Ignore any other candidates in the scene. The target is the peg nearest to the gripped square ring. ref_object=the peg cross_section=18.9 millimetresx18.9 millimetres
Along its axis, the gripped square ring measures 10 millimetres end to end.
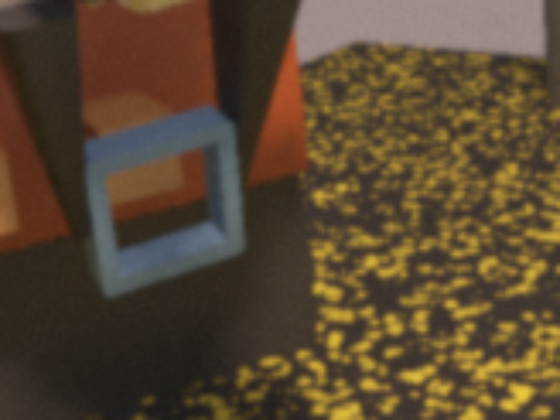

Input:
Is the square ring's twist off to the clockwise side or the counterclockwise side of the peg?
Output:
counterclockwise

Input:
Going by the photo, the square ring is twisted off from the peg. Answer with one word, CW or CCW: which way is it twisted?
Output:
CCW

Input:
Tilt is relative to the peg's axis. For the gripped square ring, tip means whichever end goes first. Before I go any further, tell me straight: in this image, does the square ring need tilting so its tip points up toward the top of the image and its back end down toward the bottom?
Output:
No

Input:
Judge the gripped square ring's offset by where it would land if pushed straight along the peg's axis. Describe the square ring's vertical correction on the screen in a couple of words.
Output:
Move it up
